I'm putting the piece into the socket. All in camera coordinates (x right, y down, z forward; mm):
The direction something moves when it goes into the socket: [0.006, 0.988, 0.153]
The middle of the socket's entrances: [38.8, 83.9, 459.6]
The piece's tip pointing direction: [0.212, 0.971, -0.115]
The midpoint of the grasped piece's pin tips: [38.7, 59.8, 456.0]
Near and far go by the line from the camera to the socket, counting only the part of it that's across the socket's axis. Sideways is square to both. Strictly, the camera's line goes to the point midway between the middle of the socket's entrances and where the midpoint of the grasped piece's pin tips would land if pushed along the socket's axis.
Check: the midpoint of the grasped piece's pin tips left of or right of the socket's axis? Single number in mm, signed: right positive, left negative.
0
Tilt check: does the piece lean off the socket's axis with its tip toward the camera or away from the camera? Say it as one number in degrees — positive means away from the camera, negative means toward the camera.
-14.5
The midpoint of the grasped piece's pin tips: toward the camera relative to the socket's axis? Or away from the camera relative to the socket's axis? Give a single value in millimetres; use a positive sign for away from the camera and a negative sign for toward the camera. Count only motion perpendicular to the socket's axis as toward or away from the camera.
0
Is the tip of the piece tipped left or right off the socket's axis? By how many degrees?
13.2 deg right
